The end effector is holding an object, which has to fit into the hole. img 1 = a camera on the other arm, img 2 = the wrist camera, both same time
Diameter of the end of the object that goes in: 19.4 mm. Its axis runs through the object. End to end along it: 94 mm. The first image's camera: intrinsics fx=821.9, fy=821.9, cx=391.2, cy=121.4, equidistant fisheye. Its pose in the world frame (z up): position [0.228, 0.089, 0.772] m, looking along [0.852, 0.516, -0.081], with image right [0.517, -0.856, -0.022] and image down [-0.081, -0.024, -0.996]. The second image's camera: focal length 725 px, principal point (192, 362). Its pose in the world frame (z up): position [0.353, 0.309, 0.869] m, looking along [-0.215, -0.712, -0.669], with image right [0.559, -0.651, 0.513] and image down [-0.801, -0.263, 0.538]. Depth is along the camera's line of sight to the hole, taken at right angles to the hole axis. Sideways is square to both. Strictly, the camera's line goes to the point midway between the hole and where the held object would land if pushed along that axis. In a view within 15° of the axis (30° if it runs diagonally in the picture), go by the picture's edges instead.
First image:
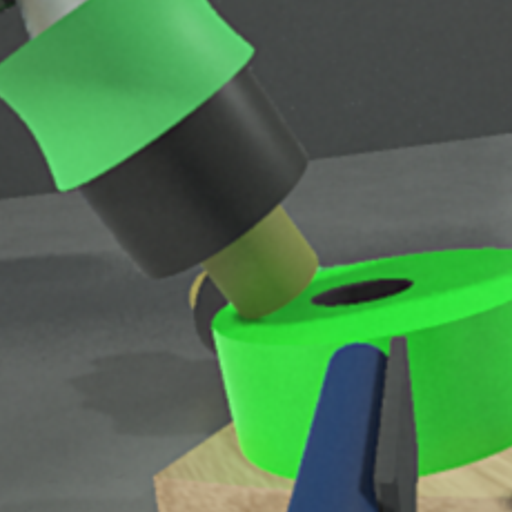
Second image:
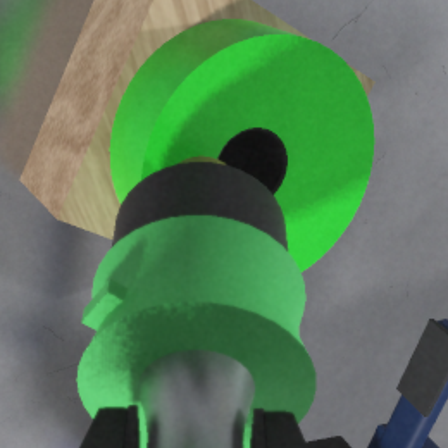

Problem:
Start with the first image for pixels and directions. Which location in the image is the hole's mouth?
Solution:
(361, 291)

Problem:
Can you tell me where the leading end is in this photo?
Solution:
(279, 286)

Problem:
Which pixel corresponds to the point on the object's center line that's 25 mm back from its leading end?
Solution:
(206, 188)

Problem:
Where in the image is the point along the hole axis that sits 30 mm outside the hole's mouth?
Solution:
(335, 145)

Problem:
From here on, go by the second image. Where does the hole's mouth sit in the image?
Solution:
(251, 169)

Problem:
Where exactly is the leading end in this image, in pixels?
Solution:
(201, 189)

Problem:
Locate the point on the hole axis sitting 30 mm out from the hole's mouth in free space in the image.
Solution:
(310, 209)

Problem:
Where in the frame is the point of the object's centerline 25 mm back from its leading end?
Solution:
(199, 252)

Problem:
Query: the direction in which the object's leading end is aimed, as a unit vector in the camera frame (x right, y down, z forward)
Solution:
[0.02, -0.73, 0.68]

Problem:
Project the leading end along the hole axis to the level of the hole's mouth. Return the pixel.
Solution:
(194, 183)

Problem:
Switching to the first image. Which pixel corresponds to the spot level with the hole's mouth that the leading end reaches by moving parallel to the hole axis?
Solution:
(283, 307)

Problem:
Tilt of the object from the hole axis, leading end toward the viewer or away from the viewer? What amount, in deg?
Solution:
15 degrees away

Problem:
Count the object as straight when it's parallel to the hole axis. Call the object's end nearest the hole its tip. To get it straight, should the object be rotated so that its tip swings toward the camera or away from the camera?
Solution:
Toward the camera

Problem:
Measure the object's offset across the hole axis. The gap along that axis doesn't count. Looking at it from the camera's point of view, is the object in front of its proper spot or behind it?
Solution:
front

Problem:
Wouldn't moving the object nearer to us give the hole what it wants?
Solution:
No

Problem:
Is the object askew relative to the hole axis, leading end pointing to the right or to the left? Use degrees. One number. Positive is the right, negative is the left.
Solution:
24

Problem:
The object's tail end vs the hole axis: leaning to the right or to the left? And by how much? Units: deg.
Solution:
24 degrees left

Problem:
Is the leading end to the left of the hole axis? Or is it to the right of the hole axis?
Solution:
left

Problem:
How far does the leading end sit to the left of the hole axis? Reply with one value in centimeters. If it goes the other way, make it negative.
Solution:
1.61

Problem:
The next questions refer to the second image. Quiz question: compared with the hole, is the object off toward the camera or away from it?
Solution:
Toward it

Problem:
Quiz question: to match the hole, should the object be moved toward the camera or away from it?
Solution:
Away from it

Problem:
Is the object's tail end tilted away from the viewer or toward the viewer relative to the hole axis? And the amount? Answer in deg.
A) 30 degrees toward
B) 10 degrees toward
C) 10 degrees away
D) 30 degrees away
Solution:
B
